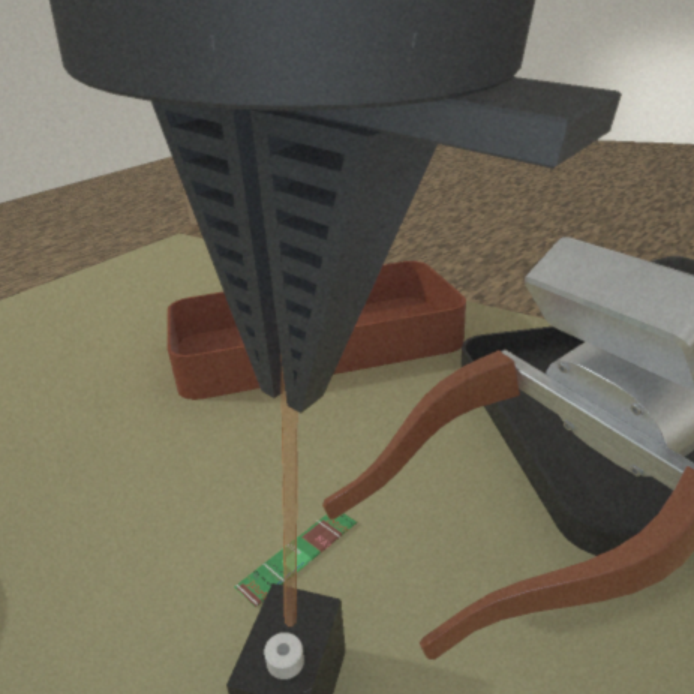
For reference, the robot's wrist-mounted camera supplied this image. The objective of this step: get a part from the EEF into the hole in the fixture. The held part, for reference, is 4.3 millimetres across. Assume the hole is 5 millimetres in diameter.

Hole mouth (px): x=283, y=649
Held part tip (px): x=290, y=620
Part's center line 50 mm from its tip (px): x=290, y=533
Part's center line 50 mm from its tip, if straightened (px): x=274, y=520
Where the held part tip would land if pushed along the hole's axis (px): x=291, y=628
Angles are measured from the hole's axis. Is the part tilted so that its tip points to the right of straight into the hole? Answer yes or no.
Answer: no
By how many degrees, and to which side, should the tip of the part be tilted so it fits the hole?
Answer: 5° to the right
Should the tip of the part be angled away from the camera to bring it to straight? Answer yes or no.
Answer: no
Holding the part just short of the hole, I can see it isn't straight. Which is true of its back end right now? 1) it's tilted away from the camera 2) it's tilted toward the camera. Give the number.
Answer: 2
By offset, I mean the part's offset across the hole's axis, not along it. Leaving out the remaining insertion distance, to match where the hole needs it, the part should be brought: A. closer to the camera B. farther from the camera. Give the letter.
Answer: A
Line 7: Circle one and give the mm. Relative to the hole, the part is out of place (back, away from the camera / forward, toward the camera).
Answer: Back, away from the camera, 7.5 mm
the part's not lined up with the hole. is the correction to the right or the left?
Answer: to the left
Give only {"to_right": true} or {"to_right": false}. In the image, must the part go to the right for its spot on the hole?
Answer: {"to_right": false}
